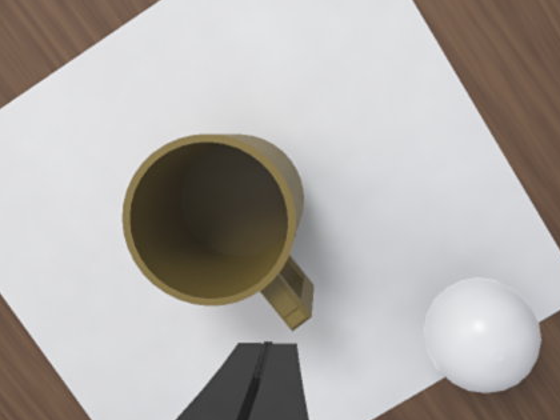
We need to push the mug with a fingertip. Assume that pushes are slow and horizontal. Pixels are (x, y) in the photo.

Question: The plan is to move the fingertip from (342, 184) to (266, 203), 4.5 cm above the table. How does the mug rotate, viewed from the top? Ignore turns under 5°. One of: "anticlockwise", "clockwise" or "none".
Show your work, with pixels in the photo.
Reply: In the photo, it goes mostly left.
The center of mass is at (236, 215).
The push's line passes through the center of mass.
Pushing left, through the center of mass, slides it with almost no turn.
Answer: none
